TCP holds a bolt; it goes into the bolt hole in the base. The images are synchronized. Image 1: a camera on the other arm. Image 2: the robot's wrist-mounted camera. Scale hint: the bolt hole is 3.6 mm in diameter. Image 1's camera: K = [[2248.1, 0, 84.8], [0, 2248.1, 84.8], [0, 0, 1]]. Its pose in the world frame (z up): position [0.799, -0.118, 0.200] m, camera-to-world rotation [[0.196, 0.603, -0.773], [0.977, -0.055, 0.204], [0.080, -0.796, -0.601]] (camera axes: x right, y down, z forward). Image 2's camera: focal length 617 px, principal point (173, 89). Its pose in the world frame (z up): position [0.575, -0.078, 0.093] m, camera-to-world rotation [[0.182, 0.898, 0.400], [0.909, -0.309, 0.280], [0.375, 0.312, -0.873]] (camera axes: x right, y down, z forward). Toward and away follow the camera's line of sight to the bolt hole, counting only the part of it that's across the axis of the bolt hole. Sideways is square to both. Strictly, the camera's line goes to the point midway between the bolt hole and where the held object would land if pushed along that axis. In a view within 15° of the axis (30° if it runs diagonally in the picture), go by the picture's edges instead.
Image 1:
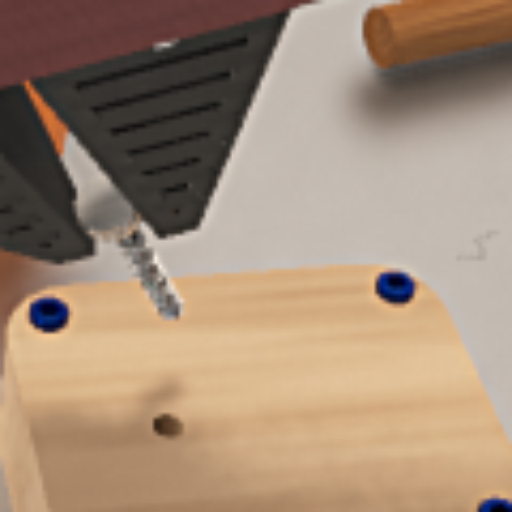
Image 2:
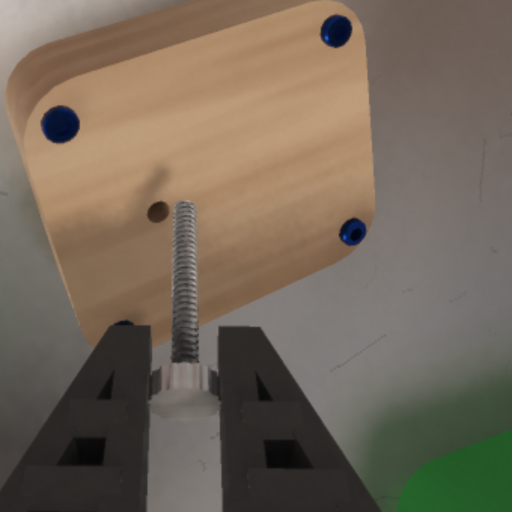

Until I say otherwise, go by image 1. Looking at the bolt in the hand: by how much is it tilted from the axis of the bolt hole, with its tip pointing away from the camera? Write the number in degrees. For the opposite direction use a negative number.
22
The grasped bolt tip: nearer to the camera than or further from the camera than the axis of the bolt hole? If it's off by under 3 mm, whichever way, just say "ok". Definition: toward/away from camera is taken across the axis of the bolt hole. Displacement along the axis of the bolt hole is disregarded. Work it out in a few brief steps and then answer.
Image 1: tip at (171, 309), bolt hole at (168, 425)
Image 2: tip at (184, 206), bolt hole at (158, 212)
Let g be the gap along the axis, d the offset away from image 1's camera, and s the offset to the right in image 1
s ≈ -1.5 mm
In image 1 it looks 12.8 mm out along the axis: 0.7 g + 0.71 d = 12.8
In image 2 it looks 1.5 mm out along the axis: 0.59 g - 0.64 d + 0.49 s = 1.5
Solving: g = 11.3 mm, d = 6.9 mm
Final answer: further
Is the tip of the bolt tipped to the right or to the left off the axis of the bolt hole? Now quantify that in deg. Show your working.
Tip at (171, 309)
20 mm back along its center line: (120, 224)
If it were straight, that would be at (191, 171)
The difference has a component of 61.6 px to the left
At about 9.44 px/mm, that's 61.6 / 9.44 = 6.5 mm
Its back end leans asin(6.5 / 20) = 19° that way, so its tip points to the right
Final answer: 19° right
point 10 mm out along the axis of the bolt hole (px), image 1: (177, 361)
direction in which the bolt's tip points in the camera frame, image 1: [0.30, 0.53, 0.79]
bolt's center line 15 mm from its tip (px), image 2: (184, 312)
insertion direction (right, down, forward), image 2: [-0.38, -0.31, 0.87]
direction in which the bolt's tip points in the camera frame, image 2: [0.02, -0.62, 0.79]
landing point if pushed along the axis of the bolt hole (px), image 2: (154, 169)
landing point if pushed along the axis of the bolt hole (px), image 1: (161, 380)
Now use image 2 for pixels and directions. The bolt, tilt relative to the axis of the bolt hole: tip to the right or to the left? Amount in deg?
29° right
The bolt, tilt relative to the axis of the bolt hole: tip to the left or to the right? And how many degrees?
29° right
